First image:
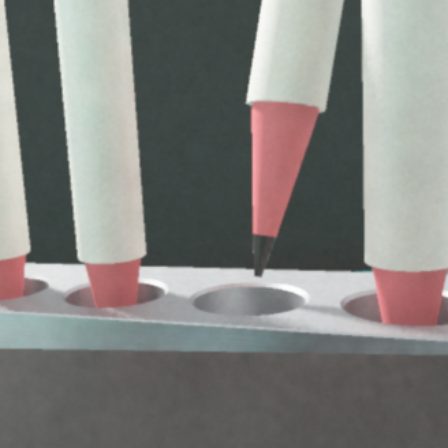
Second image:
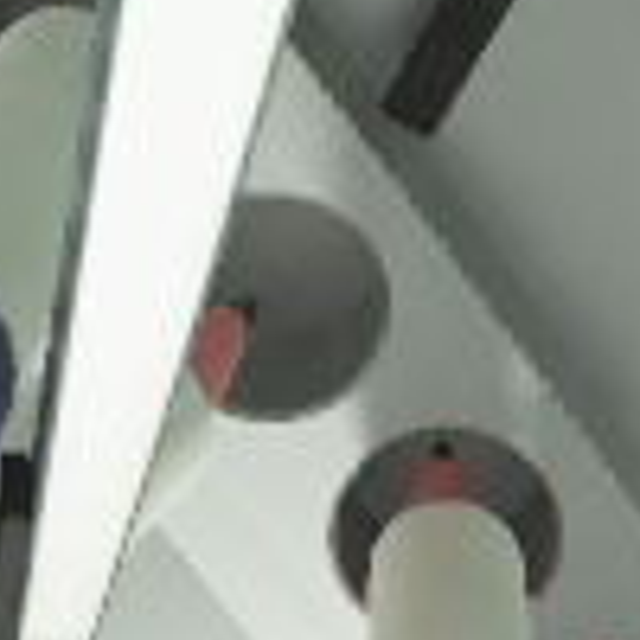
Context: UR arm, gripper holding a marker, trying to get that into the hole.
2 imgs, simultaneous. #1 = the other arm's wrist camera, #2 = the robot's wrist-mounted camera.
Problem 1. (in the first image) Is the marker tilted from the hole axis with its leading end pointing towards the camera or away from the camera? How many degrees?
Towards, 9°
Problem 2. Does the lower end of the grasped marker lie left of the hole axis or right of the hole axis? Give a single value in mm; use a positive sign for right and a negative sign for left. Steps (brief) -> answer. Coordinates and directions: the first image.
Leading end at [257, 276], hole at [248, 297]
Gap along the axis ≈ 4.7 mm
Pushed straight in, it lands at [258, 298]
Its miss has a component of 10.7 px right
Scale that way ≈ 4.93 px/mm
Offset = 10.7 / 4.93 = 2.2 mm
Answer: 2.2
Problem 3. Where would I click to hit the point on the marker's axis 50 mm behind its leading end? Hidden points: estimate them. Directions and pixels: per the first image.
[297, 33]
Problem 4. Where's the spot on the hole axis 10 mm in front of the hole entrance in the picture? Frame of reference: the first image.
[246, 251]
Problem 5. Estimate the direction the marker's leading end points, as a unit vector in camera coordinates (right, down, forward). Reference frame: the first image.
[-0.13, 0.99, 0.09]
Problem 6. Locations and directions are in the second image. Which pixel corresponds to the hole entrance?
[268, 307]
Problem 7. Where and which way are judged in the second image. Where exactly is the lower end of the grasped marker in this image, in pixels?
[252, 304]
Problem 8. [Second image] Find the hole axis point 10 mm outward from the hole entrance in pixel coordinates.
[263, 338]
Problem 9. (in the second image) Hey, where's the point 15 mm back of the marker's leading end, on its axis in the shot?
[202, 349]
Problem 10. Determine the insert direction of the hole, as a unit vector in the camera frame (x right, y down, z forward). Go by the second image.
[0.17, -0.49, 0.85]
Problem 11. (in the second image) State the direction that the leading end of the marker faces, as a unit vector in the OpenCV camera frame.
[0.41, -0.46, 0.79]
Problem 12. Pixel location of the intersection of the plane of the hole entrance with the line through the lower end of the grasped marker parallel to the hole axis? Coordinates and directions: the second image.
[254, 290]
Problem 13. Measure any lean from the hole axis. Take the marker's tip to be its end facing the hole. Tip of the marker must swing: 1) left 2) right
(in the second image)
1
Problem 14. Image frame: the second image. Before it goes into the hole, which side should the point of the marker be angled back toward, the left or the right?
It should be angled back toward the left.
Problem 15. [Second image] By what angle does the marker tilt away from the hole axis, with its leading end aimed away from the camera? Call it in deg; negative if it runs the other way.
-2
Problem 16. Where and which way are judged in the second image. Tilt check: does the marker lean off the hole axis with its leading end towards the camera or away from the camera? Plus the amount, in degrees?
Towards, 2°
